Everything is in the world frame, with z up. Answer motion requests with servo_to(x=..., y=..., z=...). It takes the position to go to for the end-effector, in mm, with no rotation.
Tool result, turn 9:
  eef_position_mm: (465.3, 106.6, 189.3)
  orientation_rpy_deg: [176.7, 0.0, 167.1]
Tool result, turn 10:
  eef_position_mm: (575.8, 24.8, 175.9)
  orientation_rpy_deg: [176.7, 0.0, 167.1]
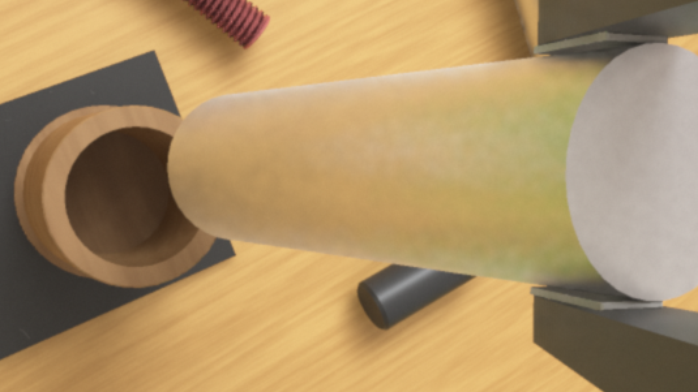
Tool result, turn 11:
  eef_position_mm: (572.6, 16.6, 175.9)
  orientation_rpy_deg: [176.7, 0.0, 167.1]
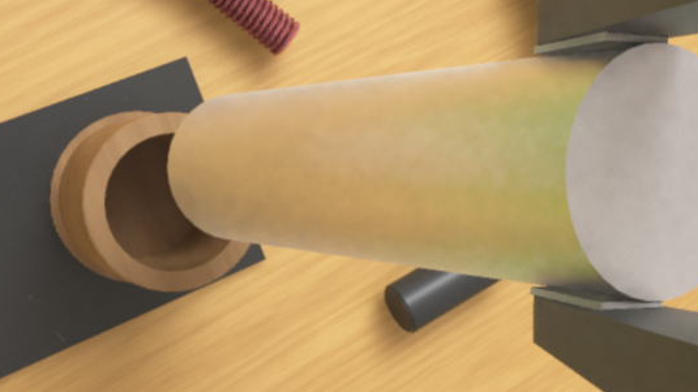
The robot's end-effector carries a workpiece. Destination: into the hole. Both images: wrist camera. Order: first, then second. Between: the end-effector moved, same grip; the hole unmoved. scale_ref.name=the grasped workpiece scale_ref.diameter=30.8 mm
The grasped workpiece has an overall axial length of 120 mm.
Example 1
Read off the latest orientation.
[176.7, 0.0, 167.1]
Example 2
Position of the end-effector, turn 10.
(575.8, 24.8, 175.9)
